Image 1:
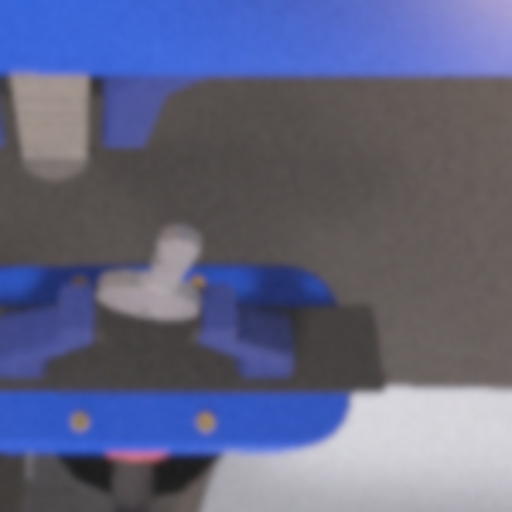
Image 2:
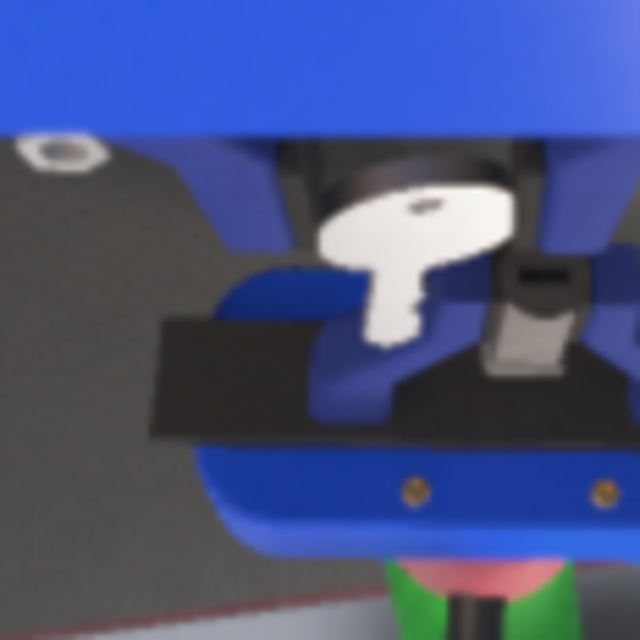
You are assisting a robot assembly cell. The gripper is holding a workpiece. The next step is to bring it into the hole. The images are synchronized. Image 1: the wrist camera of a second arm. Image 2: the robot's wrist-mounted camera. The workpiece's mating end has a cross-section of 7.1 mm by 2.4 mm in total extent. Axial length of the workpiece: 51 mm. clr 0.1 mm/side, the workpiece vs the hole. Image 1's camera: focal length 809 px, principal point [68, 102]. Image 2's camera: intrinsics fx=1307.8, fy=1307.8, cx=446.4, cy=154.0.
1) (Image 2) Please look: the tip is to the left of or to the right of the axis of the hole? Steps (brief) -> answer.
Tip at [390, 334], hole at [544, 276]
Gap along the axis ≈ 9.5 mm
Pushed straight in, it lands at [390, 357]
Its miss has a component of 140.2 px to the left
Scale that way ≈ 7.16 px/mm
Offset = 140.2 / 7.16 = 19.6 mm
So: left
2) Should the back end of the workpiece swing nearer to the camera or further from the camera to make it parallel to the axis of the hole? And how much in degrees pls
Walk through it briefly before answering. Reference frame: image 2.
If it were straight, the workpiece would be seen about 19° from end-on
It's seen about 18° from end-on
Its back end leans 19 - 18 = 1° nearer to the camera, so its tip points further from the camera
So: further, 1°
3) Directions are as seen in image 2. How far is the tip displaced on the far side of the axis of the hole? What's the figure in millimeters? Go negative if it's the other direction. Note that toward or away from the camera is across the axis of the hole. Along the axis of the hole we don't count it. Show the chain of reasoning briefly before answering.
Image 2: tip at [390, 334], hole at [544, 276]
Image 1: tip at [183, 233], hole at [54, 142]
Let g be the gap along the axis, d the offset away from image 2's camera, and s the offset to the right in image 2
s ≈ -19.6 mm
In image 2 it looks -12.9 mm out along the axis: 0.38 g + 0.91 d + 0.13 s = -12.9
In image 1 it looks 16.6 mm out along the axis: 0.41 g - 0.91 d + 0.06 s = 16.6
Solving: g = 9.4 mm, d = -15.3 mm
So: -15.3
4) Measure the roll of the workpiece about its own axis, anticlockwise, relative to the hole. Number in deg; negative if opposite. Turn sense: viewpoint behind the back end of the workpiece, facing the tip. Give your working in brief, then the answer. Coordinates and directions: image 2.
Across its tip, its midline runs from [382, 335] to [398, 333]
Matched to the hole, that would run from [382, 334] to [398, 335]
So it's rolled about 10° anticlockwise
So: 10
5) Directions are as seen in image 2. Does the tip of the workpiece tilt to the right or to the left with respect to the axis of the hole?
left
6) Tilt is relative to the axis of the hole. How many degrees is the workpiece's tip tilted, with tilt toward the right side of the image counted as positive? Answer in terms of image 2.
-4°
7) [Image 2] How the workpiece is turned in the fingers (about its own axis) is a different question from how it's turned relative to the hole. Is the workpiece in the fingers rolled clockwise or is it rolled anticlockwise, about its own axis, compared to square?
anticlockwise
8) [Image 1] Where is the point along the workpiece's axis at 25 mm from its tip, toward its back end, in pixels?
[159, 275]
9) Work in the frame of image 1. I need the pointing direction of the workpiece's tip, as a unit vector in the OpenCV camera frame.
[0.06, -0.47, -0.88]
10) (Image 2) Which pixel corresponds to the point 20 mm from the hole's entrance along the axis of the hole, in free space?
[560, 218]
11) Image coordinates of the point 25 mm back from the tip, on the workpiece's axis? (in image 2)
[405, 267]
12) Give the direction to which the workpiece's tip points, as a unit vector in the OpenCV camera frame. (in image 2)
[-0.11, 0.43, 0.90]
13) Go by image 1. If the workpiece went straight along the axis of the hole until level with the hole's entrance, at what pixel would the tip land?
[190, 214]
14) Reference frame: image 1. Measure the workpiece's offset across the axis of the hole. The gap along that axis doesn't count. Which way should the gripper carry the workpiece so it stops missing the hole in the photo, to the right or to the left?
It should carry it to the left.
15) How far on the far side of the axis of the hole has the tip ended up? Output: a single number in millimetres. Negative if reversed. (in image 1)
-9.2
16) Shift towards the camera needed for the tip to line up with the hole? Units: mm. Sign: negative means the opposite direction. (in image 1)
-9.2
